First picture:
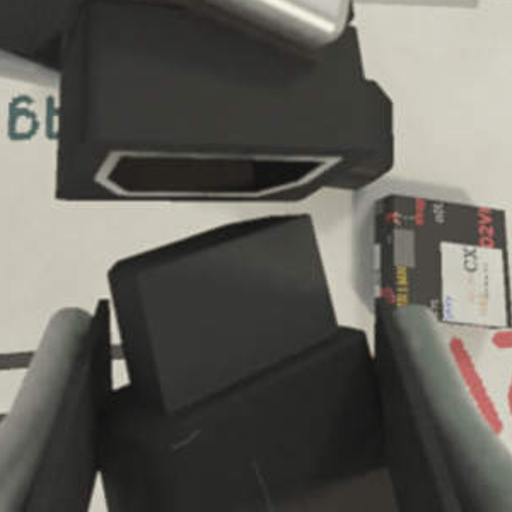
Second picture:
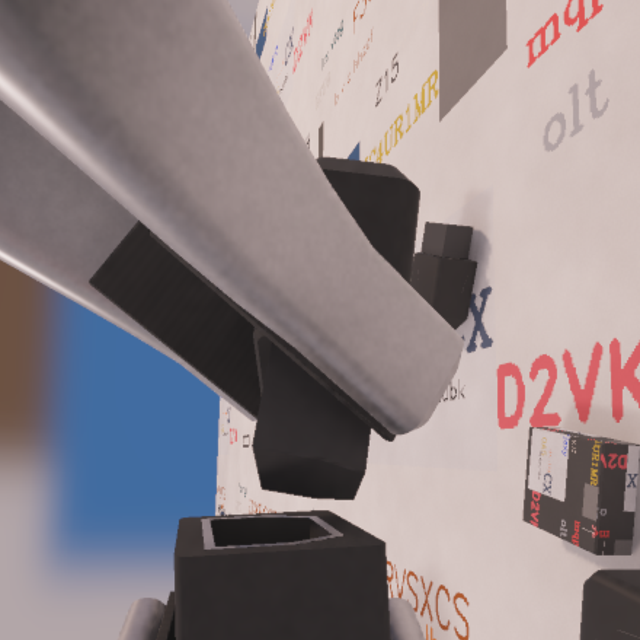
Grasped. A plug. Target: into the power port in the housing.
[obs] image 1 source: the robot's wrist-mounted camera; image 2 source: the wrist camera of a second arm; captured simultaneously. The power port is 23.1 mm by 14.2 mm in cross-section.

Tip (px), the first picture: (200, 241)
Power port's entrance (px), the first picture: (209, 176)
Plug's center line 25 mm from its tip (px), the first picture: (251, 466)
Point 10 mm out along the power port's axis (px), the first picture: (214, 268)
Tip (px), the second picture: (307, 480)
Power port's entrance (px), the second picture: (266, 528)
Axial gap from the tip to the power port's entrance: 6.0 mm
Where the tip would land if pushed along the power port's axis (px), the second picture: (309, 526)
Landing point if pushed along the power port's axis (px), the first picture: (197, 189)
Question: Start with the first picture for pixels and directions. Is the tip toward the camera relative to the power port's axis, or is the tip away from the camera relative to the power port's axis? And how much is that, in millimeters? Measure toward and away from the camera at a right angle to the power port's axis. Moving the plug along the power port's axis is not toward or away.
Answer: Away, 5.5 mm
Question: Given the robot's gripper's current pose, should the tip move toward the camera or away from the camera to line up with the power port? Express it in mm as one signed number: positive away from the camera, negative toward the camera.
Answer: -5.5
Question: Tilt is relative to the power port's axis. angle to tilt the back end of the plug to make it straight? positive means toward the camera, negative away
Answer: +18.5°
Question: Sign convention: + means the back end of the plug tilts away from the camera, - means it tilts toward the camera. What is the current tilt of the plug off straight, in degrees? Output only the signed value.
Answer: +18.5
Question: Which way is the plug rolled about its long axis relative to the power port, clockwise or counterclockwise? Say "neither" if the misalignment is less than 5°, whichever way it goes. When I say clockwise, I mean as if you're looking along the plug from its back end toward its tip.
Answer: Clockwise
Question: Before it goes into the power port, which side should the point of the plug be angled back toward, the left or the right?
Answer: It should be angled back toward the right.
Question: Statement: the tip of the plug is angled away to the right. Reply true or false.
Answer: false
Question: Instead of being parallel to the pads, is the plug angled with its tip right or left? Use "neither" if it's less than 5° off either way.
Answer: Left
